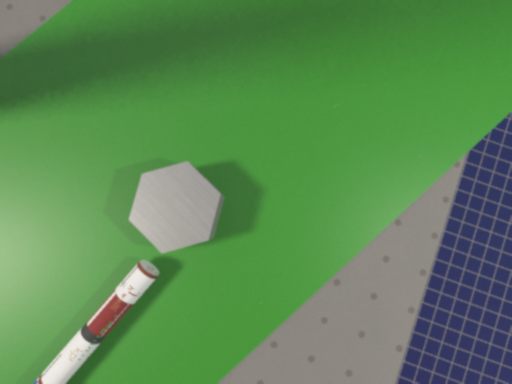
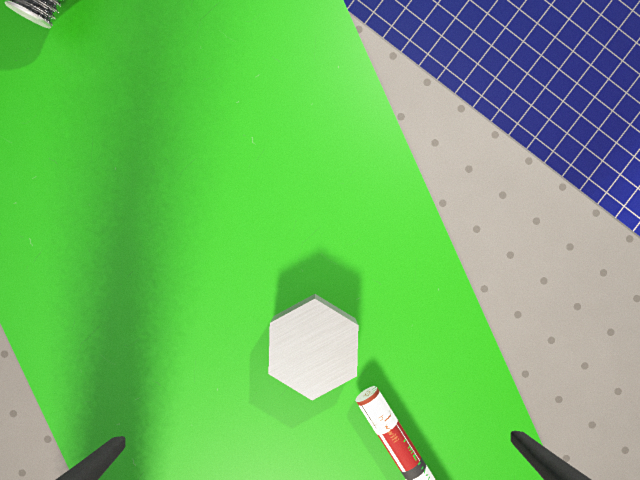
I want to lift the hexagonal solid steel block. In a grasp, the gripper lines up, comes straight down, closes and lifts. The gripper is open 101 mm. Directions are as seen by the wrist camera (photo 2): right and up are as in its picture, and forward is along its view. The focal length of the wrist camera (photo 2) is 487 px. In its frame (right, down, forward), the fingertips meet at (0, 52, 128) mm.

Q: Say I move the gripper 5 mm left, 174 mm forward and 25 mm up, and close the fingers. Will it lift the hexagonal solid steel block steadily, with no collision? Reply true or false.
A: false

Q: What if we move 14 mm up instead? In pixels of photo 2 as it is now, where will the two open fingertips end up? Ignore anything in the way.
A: (125, 389) and (510, 384)

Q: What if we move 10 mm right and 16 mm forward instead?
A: (182, 419) and (523, 414)

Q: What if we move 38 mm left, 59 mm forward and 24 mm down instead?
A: (86, 440) and (350, 436)
